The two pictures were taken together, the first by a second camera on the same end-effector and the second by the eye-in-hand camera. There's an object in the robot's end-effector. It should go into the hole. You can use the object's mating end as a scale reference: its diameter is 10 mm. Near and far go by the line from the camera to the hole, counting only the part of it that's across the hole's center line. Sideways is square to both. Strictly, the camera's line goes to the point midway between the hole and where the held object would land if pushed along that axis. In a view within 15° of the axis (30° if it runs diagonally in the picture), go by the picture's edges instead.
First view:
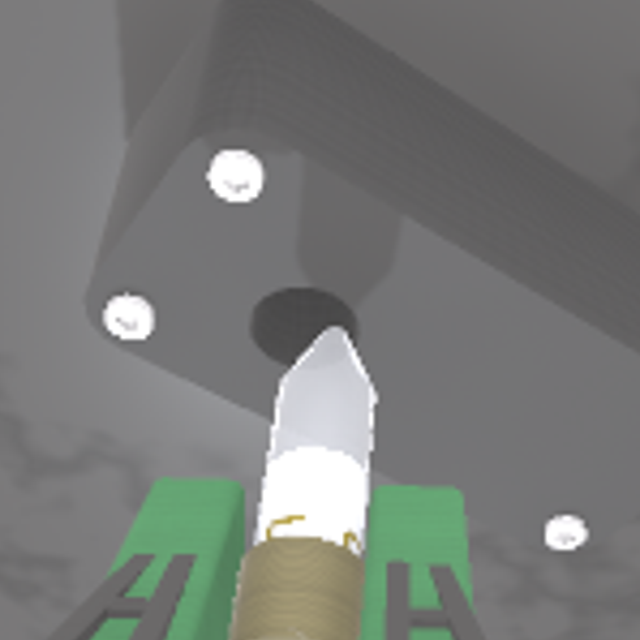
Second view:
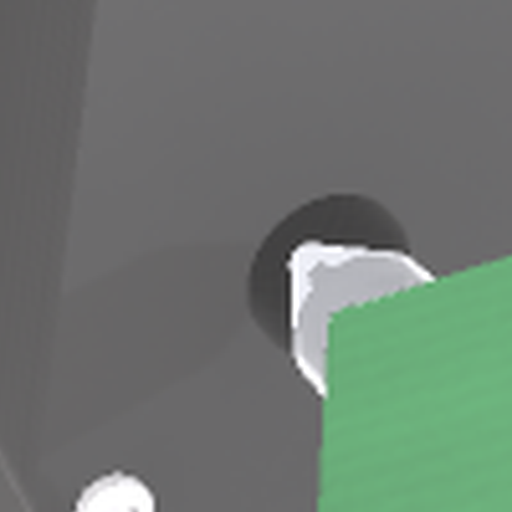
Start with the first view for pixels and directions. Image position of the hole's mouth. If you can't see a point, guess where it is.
[304, 329]
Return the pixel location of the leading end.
[334, 335]
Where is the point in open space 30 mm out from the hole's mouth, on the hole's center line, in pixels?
[281, 545]
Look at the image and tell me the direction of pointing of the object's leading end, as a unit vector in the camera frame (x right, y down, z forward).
[0.05, -0.76, 0.65]
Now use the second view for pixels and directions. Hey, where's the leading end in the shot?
[307, 260]
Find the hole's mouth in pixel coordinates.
[329, 275]
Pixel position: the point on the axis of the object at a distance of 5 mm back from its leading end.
[338, 294]
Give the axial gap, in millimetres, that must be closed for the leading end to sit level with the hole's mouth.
2.0 mm
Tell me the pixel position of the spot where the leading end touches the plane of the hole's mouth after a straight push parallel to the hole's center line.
[295, 247]
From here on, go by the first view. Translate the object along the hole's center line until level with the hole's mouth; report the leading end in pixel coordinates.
[335, 322]
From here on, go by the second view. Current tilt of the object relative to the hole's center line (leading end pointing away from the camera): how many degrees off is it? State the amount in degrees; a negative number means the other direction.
-2
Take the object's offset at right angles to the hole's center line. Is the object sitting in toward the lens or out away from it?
in
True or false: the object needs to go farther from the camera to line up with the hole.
True
